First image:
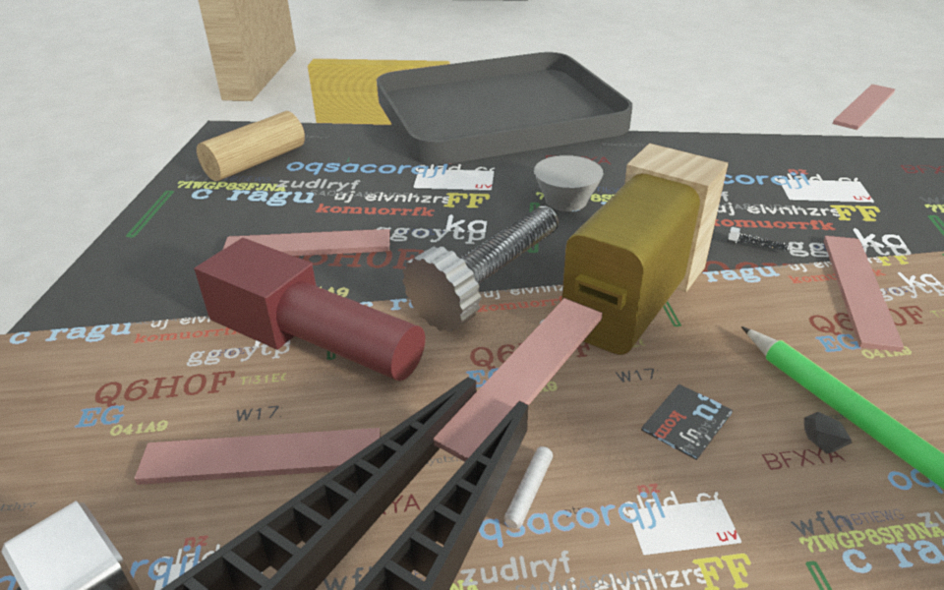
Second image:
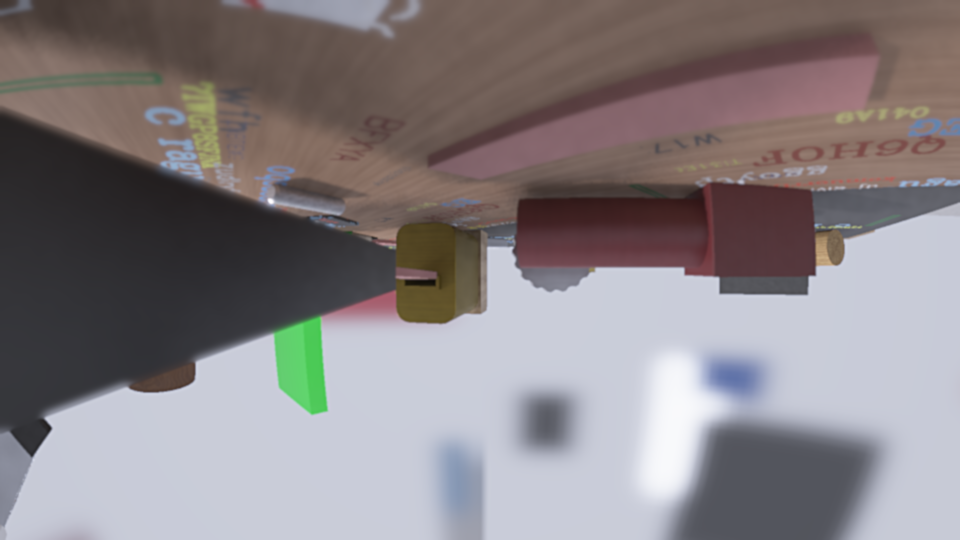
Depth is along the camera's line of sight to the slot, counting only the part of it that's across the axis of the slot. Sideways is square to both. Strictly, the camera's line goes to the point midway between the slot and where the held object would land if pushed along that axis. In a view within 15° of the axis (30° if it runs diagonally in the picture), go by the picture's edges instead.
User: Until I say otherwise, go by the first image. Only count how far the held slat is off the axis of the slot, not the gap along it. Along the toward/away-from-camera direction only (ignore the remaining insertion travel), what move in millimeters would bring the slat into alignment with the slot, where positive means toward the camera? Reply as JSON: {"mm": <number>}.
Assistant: {"mm": 4.9}
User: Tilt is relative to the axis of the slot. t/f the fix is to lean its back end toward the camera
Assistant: true
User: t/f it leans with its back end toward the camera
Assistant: false
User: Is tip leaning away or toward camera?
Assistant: toward
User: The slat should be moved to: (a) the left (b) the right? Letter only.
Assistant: b
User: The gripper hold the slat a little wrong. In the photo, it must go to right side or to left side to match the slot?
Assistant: Right side
